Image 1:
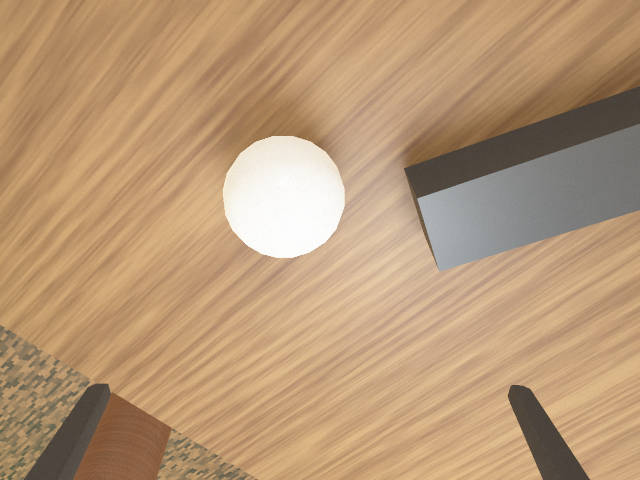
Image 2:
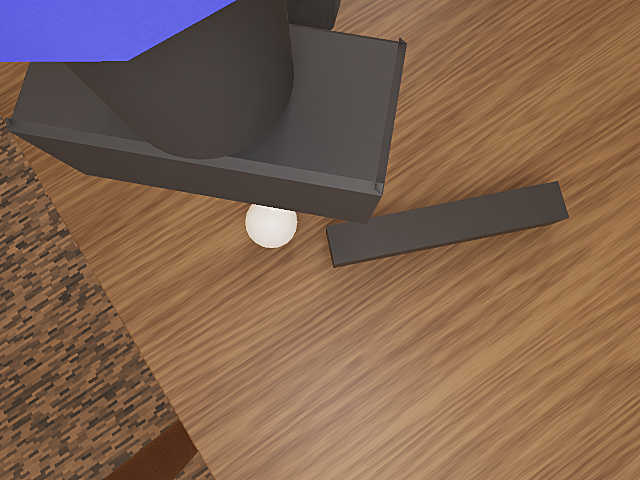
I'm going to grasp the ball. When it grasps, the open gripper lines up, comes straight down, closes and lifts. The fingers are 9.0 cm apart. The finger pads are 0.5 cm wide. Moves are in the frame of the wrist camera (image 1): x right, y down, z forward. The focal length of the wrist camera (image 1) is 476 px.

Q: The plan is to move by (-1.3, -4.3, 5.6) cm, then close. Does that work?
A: No
